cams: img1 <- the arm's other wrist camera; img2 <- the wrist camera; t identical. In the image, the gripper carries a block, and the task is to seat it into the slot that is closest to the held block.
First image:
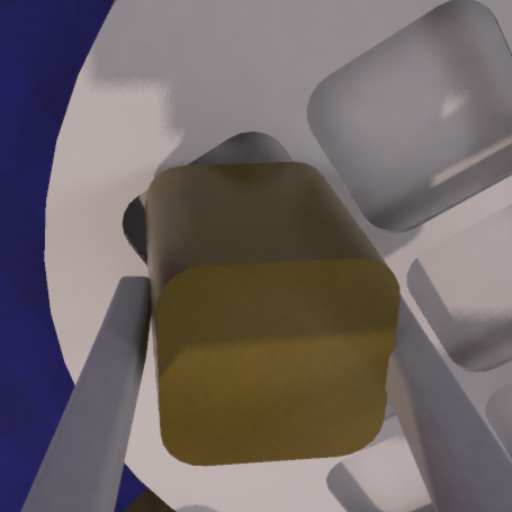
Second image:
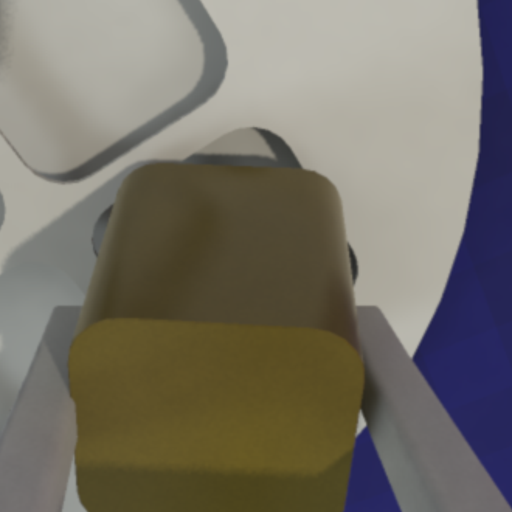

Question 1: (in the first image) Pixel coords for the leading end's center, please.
(236, 249)
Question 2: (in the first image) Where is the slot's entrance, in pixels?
(233, 238)
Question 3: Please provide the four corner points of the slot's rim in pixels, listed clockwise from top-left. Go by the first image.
(106, 215), (264, 115), (356, 260), (208, 341)
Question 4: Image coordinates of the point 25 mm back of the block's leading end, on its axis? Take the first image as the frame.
(253, 299)
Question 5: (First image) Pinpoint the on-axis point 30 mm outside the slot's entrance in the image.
(239, 305)
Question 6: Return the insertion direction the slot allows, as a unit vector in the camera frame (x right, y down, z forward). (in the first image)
[-0.01, -0.54, 0.84]
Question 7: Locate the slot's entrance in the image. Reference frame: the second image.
(226, 257)
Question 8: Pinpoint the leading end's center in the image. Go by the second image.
(225, 265)
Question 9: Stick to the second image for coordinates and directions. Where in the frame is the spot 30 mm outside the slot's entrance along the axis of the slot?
(236, 335)
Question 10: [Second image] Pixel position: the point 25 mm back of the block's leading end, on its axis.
(219, 339)
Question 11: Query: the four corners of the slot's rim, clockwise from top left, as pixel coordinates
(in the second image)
(73, 228), (266, 107), (374, 284), (192, 383)
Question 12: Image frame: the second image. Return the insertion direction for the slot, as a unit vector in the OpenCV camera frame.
[0.01, -0.52, 0.85]
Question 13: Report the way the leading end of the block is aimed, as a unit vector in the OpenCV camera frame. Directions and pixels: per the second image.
[0.10, -0.57, 0.81]
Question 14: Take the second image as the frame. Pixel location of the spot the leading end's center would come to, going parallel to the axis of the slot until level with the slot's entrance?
(224, 254)
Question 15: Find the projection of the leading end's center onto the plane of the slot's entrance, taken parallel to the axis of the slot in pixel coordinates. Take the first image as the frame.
(235, 240)
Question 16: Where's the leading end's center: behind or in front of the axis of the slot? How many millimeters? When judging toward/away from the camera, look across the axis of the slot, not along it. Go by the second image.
in front, 1 mm
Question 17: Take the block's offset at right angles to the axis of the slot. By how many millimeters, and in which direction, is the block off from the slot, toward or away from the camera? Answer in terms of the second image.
1 mm toward the camera
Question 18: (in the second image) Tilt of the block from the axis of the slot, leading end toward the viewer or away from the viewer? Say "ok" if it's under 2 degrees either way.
toward
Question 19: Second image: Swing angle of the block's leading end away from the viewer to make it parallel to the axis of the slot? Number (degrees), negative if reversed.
+3.0
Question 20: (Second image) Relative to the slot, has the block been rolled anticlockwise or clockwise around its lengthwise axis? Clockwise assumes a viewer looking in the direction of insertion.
clockwise
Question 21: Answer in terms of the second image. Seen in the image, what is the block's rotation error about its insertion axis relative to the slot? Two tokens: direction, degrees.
clockwise 33.6
